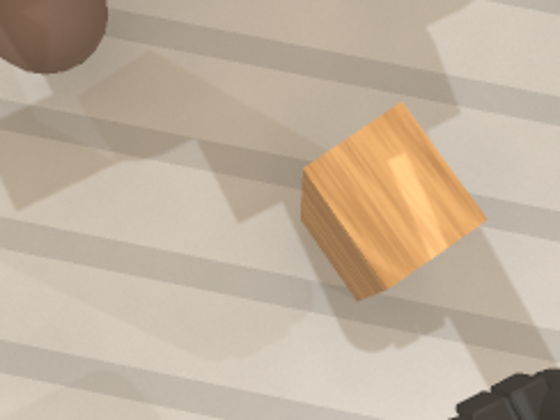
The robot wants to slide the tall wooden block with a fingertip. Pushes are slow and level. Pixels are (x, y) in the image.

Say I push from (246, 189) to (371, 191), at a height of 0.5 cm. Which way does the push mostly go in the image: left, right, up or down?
right

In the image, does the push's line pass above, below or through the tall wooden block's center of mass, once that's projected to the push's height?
Above it

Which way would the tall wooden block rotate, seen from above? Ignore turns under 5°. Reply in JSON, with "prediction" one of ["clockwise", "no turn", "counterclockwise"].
{"prediction": "clockwise"}
